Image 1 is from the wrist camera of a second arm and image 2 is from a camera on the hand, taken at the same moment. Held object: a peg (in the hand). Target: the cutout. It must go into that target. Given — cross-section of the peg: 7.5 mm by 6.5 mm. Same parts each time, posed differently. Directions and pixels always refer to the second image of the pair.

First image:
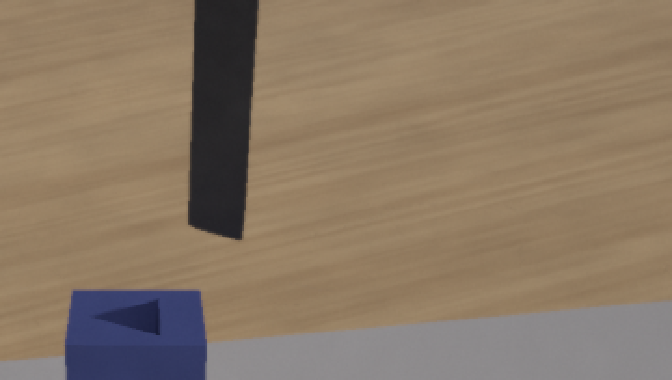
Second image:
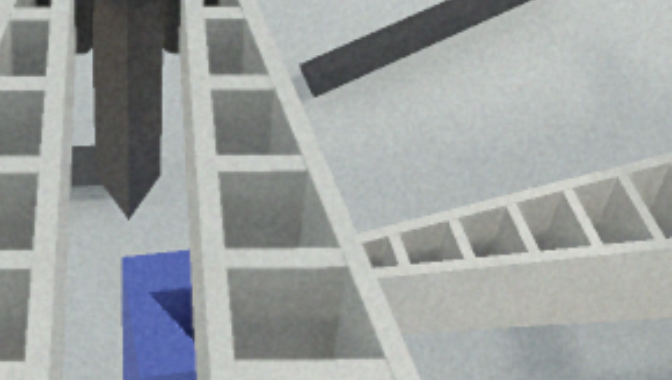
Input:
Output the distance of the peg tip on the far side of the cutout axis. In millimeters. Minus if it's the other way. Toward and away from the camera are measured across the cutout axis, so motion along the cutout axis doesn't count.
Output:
9.2

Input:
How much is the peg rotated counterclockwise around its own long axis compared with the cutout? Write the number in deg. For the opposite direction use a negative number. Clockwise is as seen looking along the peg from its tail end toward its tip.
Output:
-7
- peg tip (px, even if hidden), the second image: [128, 192]

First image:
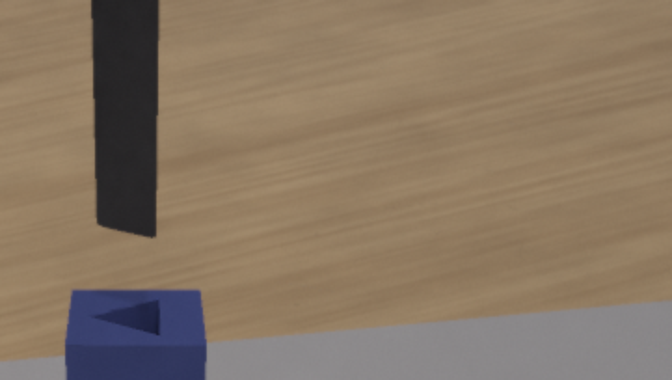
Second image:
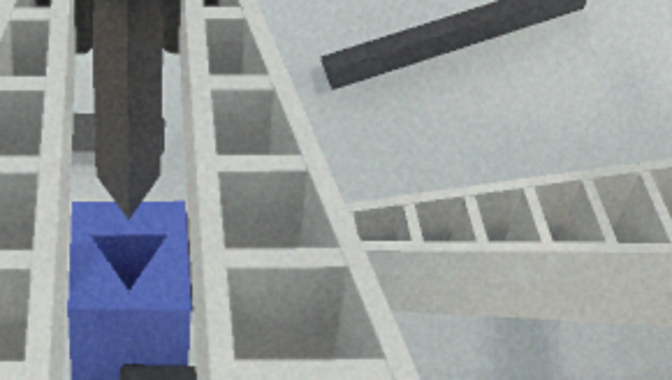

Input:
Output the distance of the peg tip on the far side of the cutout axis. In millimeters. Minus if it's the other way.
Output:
0.0

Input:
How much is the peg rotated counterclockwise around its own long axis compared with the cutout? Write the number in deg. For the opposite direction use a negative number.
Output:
0
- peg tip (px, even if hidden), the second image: [128, 192]

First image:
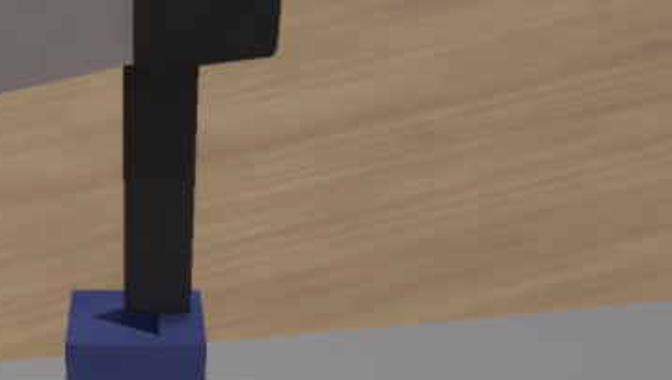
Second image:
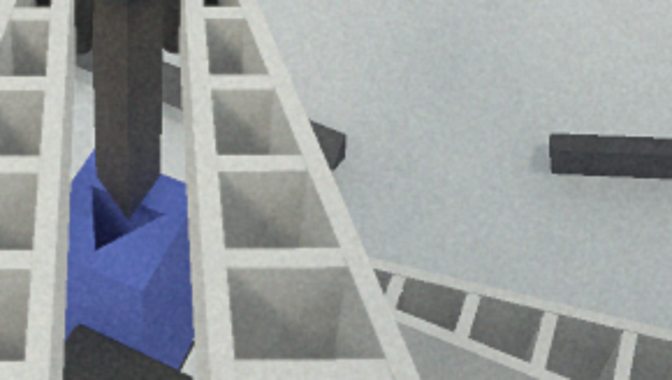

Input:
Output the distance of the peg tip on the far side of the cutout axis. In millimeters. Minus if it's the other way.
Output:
2.2

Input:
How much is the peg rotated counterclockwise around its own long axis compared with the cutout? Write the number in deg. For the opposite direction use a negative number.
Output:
27
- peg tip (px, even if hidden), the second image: [128, 192]

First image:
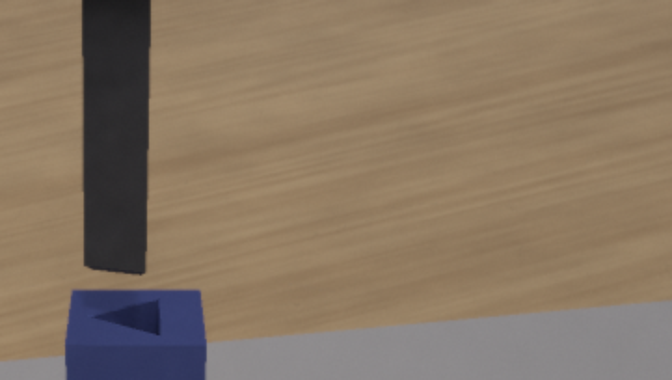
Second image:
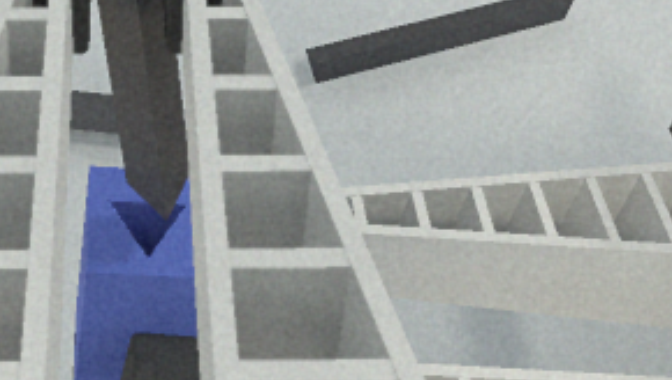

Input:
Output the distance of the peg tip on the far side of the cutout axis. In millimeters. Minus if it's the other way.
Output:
-1.3

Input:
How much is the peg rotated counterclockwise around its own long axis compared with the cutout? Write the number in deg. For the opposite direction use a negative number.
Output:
7
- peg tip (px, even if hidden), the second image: [161, 194]

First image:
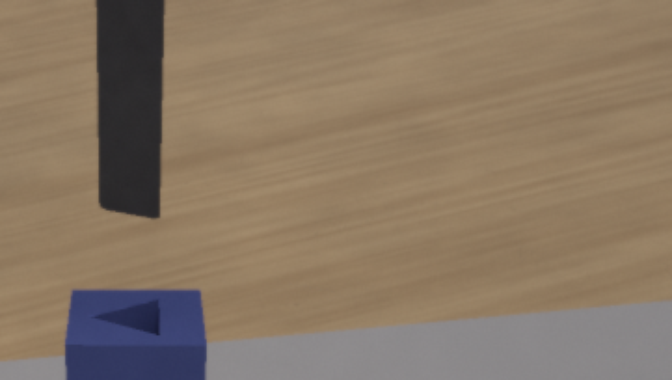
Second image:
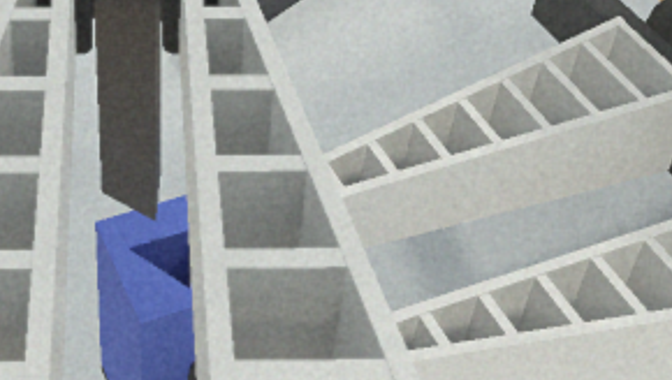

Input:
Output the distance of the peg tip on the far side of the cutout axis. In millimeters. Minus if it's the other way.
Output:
-1.3

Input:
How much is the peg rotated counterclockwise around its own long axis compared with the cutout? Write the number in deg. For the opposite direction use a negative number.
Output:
4
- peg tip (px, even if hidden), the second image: [139, 197]
